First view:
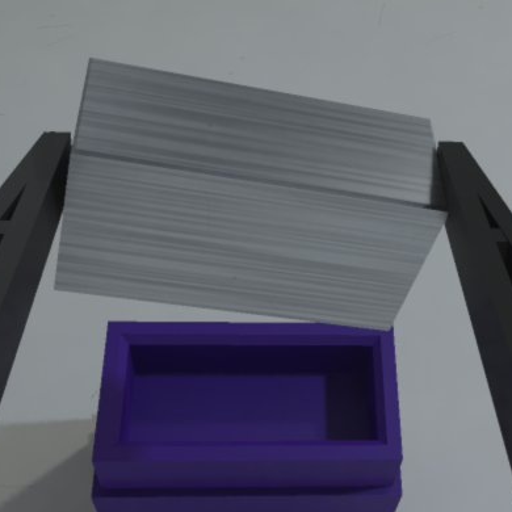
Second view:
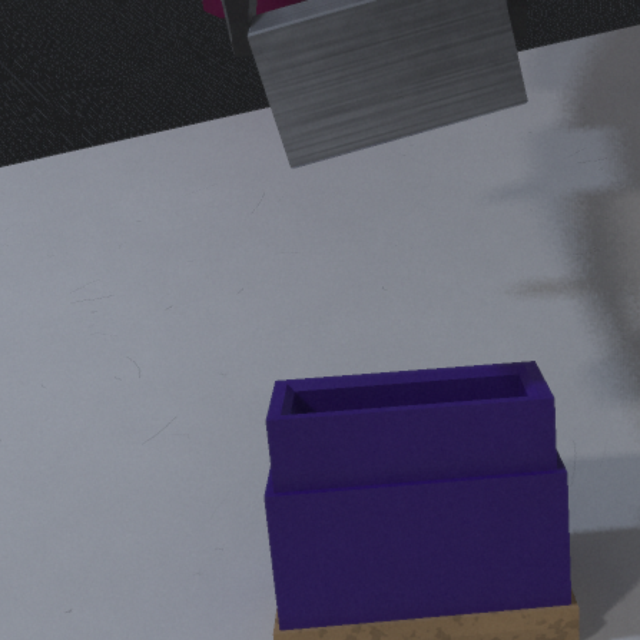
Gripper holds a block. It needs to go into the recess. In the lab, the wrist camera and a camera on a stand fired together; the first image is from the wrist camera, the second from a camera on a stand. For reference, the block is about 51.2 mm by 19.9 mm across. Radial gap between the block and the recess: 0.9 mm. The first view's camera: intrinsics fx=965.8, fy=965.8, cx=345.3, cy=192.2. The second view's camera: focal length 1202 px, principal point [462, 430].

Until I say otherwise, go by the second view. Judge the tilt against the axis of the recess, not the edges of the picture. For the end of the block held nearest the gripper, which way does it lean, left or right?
left
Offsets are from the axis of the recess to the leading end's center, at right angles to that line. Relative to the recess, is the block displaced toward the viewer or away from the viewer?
Away from the viewer
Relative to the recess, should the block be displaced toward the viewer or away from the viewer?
Toward the viewer
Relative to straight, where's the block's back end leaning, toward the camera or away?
It's leaning toward the camera.
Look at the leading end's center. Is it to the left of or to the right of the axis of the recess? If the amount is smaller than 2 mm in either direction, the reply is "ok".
right
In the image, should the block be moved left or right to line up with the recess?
Left
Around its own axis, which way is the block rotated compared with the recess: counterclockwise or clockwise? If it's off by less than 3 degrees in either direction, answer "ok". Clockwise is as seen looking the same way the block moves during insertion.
ok
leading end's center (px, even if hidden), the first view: [228, 263]
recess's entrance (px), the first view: [251, 388]
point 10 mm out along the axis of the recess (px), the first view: [251, 368]
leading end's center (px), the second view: [406, 124]
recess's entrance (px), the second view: [408, 389]
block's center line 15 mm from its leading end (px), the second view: [387, 55]
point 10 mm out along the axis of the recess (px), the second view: [405, 346]
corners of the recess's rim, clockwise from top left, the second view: [293, 384], [518, 367], [530, 393], [288, 412]
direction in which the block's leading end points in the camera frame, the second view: [0.24, 0.84, 0.49]
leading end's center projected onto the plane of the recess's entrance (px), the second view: [424, 382]
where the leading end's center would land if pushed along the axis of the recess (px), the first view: [232, 406]
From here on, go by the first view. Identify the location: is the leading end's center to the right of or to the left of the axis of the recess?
left
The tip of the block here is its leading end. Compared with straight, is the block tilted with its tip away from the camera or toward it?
It's tilted with its tip toward the camera.
